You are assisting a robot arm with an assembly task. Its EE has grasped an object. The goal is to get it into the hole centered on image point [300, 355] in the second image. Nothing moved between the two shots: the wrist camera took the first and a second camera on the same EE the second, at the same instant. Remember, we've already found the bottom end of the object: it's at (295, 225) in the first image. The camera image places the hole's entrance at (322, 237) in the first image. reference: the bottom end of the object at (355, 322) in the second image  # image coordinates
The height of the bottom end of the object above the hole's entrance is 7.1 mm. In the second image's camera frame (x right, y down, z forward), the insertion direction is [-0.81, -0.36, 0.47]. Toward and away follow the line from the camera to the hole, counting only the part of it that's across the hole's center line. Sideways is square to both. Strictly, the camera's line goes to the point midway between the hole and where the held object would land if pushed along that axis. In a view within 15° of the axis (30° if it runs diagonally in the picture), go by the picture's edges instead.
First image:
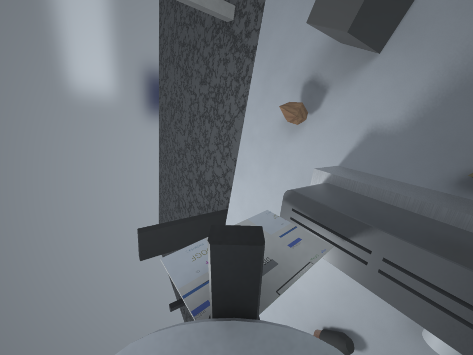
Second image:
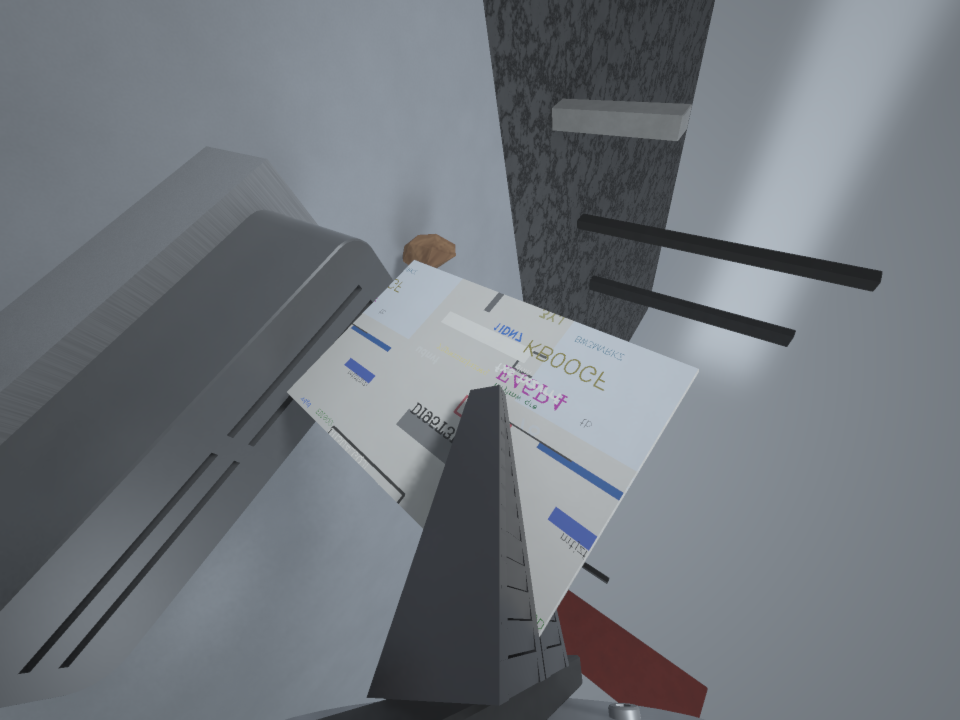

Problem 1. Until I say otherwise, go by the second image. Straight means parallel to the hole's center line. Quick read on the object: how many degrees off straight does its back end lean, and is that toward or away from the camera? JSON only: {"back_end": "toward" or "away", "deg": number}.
{"back_end": "toward", "deg": 6.0}

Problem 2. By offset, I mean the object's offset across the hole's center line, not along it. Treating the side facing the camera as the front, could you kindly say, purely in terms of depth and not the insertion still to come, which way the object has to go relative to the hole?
Toward the front

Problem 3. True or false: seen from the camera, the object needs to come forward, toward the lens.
True

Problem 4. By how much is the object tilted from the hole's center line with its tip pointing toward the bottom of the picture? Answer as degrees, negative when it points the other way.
-4.4
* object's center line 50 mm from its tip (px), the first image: (242, 258)
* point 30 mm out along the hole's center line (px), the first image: (292, 251)
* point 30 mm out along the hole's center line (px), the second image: (369, 397)
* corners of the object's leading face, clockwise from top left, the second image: (410, 262), (412, 264), (292, 389), (290, 387)
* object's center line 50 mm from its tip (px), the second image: (475, 396)
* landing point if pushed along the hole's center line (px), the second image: (339, 315)
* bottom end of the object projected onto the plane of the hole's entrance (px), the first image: (302, 223)

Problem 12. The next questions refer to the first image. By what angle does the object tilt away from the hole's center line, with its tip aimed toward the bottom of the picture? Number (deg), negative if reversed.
-7.5
